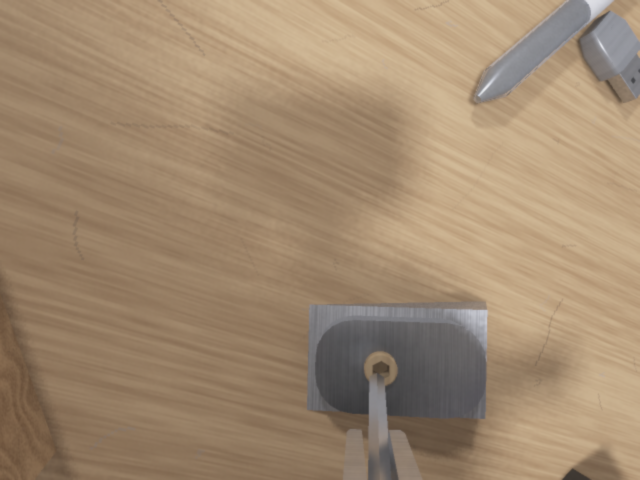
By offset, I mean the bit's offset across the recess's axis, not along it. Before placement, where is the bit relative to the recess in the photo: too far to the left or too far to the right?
It's too far to the left.

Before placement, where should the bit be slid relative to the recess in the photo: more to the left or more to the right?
It should be slid more to the right.

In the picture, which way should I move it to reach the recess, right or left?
right

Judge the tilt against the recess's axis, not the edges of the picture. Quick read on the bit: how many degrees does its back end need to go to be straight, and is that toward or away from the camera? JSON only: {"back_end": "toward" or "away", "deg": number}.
{"back_end": "toward", "deg": 7}

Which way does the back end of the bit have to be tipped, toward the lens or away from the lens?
Toward the lens

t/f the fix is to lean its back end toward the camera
true

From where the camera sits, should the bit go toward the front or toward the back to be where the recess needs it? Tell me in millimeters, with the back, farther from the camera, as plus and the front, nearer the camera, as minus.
-1.9 mm

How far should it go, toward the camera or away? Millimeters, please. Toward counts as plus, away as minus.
+1.9 mm

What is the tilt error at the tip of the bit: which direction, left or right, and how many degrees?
Right, 5°
